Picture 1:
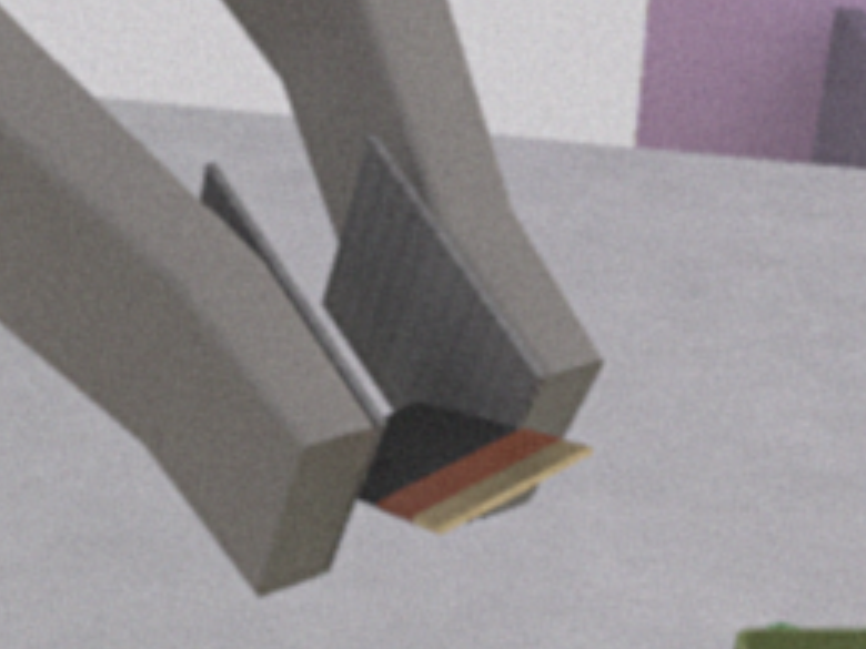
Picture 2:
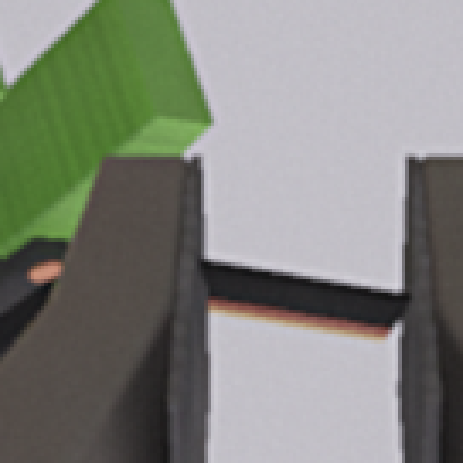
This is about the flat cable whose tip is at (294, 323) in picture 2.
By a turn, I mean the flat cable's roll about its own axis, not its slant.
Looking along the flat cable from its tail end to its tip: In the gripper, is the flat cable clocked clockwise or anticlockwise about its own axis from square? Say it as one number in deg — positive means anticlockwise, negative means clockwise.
-10
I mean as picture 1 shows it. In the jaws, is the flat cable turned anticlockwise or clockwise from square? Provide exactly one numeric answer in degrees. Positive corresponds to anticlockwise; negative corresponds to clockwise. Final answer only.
10
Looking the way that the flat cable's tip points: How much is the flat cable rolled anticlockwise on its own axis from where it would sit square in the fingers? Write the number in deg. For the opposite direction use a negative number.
-10
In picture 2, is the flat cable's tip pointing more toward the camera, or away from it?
away
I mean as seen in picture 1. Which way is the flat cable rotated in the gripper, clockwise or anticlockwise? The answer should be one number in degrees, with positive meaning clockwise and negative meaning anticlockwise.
-10
